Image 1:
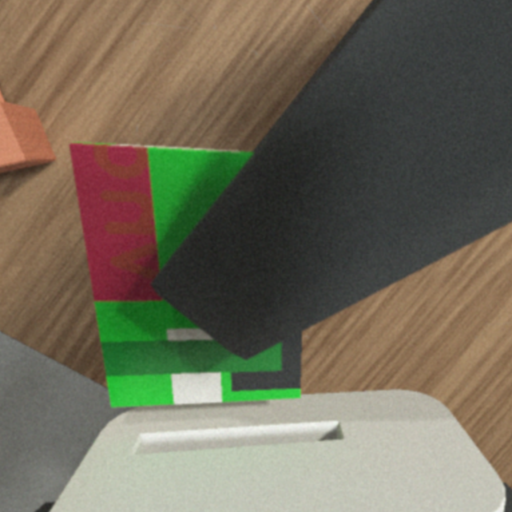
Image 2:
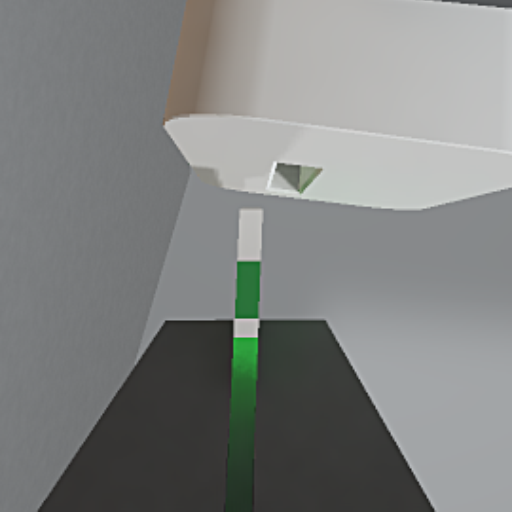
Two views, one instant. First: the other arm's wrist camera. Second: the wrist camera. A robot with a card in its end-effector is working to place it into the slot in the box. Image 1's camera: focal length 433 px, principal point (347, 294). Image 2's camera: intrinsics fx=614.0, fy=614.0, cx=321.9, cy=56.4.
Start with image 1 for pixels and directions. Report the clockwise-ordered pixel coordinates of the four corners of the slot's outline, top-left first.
(142, 435), (337, 422), (341, 437), (133, 452)
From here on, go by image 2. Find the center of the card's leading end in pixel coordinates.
(251, 215)
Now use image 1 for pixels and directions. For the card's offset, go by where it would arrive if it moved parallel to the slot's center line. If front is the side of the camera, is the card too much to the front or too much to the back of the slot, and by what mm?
Too much to the back, 4 mm.
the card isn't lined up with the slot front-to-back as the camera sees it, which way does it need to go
forward, toward the camera
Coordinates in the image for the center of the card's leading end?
(210, 398)
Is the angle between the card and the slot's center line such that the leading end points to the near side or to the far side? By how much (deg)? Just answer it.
far side, 6°
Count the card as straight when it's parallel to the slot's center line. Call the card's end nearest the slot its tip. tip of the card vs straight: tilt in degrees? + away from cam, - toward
+6°
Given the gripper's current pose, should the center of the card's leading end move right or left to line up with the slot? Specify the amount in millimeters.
right, 4 mm
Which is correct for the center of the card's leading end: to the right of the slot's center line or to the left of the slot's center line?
left
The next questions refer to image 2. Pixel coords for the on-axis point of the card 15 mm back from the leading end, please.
(244, 365)
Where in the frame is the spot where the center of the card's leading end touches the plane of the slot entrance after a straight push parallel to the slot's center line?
(255, 181)
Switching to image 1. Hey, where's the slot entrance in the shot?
(242, 436)
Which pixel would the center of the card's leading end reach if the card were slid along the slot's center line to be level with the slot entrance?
(211, 423)
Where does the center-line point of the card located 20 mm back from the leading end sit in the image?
(201, 255)
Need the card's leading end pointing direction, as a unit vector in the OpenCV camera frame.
[-0.06, 0.93, 0.36]
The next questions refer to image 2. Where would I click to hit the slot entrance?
(289, 181)
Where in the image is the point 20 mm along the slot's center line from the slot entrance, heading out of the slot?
(263, 389)
